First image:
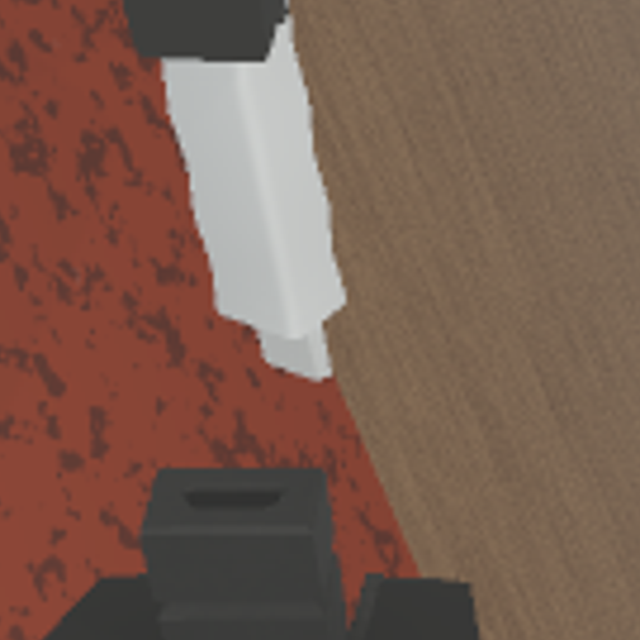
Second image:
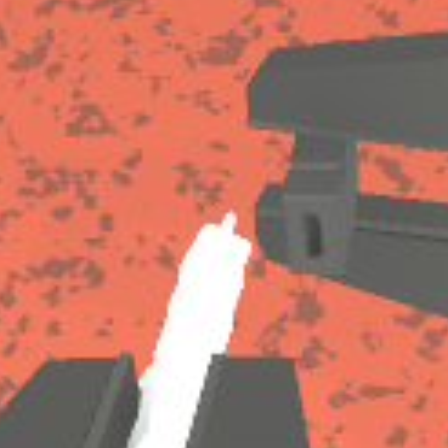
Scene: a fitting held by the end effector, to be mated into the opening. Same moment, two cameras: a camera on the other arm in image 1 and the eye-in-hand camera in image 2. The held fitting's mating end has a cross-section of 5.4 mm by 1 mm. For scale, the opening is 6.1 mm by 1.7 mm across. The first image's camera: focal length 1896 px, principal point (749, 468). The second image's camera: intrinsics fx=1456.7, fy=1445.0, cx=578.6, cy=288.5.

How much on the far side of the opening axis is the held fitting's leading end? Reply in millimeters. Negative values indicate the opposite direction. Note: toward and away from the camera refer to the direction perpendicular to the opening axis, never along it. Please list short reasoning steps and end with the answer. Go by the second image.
The second image: tip at (223, 228), opening at (312, 237)
The first image: tip at (295, 367), opening at (232, 496)
Let g be the gap along the axis, d the offset away from the second image's camera, and s the offset to the right in the second image
s ≈ -9.6 mm
In the second image it looks 1.0 mm out along the axis: 0.54 g + 0.84 d + 0.04 s = 1.0
In the first image it looks 5.5 mm across the axis (right is positive): -0.84 d - 0.54 s = 5.5
Solving: g = 3.1 mm, d = -0.4 mm
=> -0.4

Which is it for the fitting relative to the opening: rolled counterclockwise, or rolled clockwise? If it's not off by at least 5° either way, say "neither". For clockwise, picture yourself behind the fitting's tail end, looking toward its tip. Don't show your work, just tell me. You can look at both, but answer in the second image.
clockwise

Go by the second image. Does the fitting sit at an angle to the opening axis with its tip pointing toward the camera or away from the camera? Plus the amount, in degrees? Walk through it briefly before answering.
If it were straight, the fitting would be seen about 33° from end-on
It's seen about 36° from end-on
Its tail end leans 36 - 33 = 3° away from the camera, so its tip points toward the camera
=> toward, 3°
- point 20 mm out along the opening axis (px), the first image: (180, 227)
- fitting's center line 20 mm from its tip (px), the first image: (236, 95)
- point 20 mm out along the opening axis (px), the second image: (292, 341)
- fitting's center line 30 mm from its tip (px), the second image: (174, 411)
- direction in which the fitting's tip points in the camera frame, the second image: [-0.04, -0.60, 0.80]
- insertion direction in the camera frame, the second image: [-0.05, -0.56, 0.82]
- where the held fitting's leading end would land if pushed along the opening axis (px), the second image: (227, 214)
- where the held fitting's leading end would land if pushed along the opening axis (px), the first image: (301, 404)

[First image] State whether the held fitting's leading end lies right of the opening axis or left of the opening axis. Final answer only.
right
